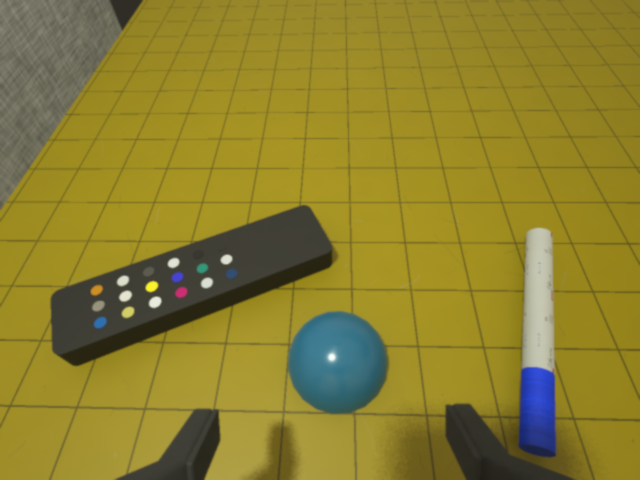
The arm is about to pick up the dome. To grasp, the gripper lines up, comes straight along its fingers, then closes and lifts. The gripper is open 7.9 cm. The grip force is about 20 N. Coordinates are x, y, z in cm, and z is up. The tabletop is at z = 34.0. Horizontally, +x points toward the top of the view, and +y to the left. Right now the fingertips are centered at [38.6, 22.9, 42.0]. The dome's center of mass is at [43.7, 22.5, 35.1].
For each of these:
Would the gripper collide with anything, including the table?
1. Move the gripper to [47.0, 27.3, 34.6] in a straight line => Yes
